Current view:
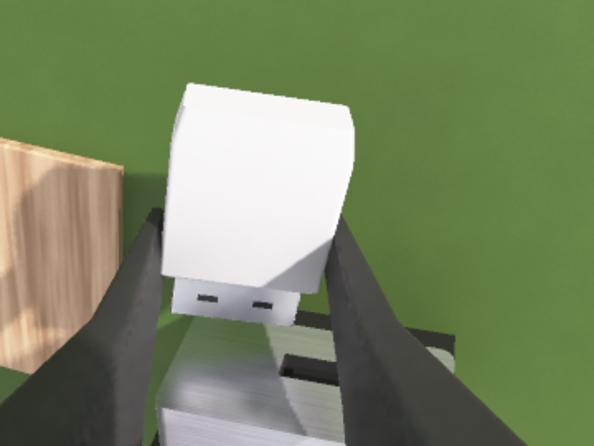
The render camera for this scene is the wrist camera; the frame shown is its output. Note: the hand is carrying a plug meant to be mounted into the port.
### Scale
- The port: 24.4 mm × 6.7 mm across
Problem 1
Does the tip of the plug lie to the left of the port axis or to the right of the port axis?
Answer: Left
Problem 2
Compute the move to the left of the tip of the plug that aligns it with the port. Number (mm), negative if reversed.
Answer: -22.5
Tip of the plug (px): [232, 310]
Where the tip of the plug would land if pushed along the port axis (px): [232, 341]
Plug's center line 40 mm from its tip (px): [265, 125]
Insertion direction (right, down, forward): [0.00, 0.80, 0.60]
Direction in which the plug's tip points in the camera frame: [-0.14, 0.78, 0.61]
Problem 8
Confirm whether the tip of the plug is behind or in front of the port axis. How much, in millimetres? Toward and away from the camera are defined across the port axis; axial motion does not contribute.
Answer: Behind, 8.0 mm
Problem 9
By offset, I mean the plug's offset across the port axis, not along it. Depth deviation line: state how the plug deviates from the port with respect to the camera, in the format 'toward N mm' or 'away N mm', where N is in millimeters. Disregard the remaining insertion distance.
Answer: away 8.0 mm
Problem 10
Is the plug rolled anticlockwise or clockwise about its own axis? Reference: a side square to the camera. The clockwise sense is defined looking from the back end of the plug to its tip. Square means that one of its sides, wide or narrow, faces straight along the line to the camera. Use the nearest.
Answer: Anticlockwise
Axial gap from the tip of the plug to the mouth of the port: 8.2 mm
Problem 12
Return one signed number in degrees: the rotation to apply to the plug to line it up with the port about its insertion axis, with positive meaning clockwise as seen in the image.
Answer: 14
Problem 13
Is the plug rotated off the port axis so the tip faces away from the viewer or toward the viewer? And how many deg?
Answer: Away, 1°
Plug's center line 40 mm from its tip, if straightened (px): [230, 120]
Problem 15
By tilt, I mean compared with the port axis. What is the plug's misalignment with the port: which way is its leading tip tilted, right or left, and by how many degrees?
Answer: Left, 8 degrees
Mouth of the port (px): [342, 375]
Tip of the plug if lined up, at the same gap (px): [346, 343]
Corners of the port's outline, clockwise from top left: [284, 353], [407, 374], [405, 398], [277, 375]
